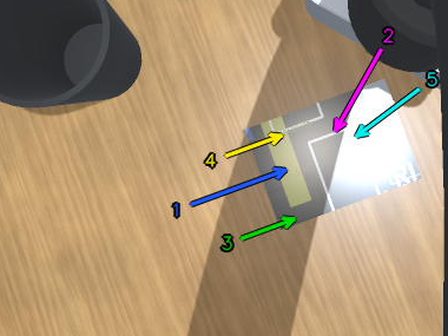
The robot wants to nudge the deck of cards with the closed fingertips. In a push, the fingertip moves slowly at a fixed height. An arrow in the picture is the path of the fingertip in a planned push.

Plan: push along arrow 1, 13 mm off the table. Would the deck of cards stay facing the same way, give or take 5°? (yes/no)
yes

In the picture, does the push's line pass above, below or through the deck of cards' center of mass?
Through it

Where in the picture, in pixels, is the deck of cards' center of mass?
[332, 153]

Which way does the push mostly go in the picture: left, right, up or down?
right
